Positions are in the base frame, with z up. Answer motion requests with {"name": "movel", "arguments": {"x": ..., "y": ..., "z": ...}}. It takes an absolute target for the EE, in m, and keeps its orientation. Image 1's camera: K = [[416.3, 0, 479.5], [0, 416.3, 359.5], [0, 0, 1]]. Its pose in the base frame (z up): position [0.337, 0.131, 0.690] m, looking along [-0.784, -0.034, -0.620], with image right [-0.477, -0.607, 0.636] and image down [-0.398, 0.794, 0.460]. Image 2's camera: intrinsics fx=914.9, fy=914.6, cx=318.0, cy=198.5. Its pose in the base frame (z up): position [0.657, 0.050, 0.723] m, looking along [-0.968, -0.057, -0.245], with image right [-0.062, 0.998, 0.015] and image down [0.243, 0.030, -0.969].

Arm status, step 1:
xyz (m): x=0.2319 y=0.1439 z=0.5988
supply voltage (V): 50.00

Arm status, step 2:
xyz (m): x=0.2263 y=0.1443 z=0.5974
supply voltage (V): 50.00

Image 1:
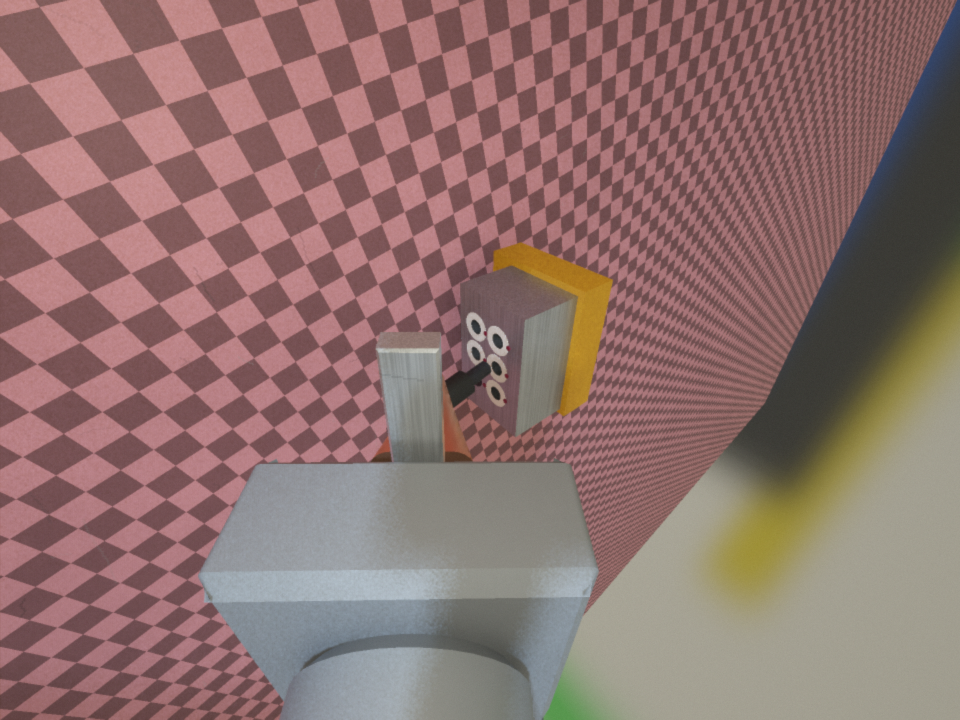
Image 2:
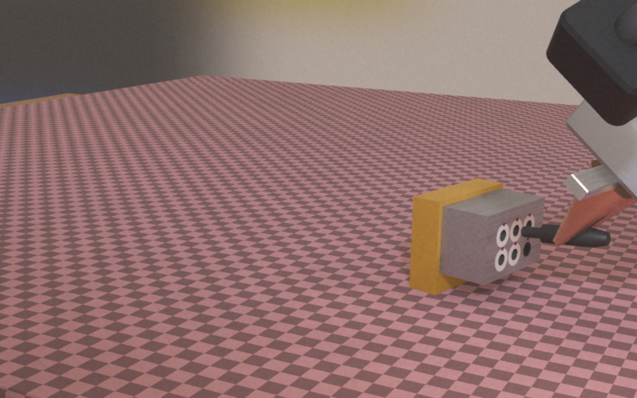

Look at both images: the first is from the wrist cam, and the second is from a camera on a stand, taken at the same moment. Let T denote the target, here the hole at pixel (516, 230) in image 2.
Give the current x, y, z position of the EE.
x=0.2263 y=0.1443 z=0.5974
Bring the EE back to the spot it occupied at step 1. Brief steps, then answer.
Now at x=0.2263 y=0.1443 z=0.5974
Move by x=0.0056 y=-0.0004 z=0.0014
x: 0.2263 + 0.0056 = 0.2319
y: 0.1443 - 0.0004 = 0.1439
z: 0.5974 + 0.0014 = 0.5988
Answer: {"name": "movel", "arguments": {"x": 0.2319, "y": 0.1439, "z": 0.5988}}
